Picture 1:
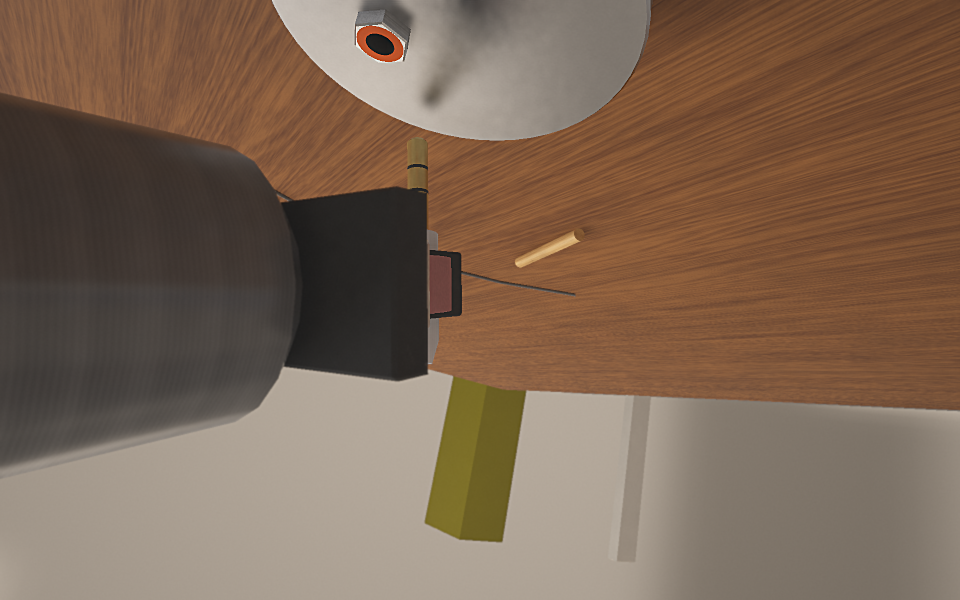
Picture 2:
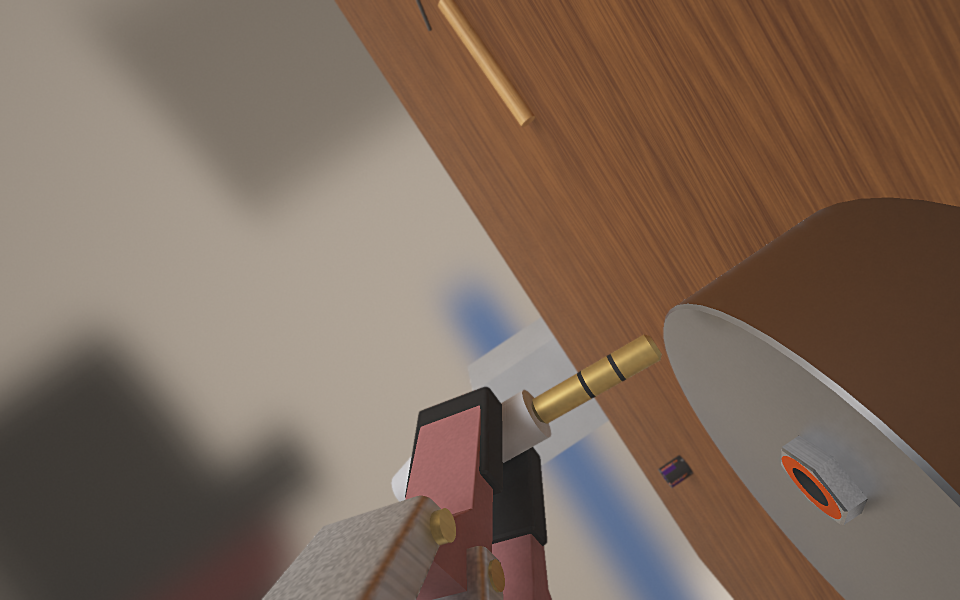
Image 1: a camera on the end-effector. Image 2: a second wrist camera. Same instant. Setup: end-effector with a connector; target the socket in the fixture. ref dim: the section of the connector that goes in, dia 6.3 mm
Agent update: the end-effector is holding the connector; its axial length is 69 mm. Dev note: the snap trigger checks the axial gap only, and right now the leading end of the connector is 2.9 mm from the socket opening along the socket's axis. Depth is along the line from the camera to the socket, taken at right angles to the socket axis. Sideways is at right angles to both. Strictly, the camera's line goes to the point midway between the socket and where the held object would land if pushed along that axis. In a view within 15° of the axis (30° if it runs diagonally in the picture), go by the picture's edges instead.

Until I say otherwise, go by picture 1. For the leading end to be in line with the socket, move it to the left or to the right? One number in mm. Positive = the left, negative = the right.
16.1

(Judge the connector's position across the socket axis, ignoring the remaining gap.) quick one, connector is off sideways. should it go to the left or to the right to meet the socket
to the left

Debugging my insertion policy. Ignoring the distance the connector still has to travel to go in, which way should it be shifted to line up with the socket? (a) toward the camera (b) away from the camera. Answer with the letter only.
a

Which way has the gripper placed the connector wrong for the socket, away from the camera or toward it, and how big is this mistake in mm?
Away from the camera, 32.4 mm.

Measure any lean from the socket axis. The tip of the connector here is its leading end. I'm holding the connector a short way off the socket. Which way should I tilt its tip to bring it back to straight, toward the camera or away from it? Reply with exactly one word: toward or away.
away

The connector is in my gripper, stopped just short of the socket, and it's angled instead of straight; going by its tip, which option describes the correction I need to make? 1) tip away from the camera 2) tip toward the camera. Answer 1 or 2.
1

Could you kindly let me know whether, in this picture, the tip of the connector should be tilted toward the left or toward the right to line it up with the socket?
The tip should be tilted toward the right.

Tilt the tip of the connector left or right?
Right
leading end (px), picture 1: (417, 140)
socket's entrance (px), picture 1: (380, 44)
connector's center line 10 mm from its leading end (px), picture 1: (417, 171)
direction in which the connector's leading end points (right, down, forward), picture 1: [-0.02, -0.99, 0.14]
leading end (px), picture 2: (655, 345)
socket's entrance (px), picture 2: (810, 486)
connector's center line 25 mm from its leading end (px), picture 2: (555, 402)
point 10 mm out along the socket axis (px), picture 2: (760, 519)
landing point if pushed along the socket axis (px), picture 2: (667, 337)
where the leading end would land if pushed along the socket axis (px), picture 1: (419, 132)

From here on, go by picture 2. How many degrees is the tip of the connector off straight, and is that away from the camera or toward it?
12.5°, toward the camera

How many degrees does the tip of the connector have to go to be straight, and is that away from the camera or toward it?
12.5°, away from the camera
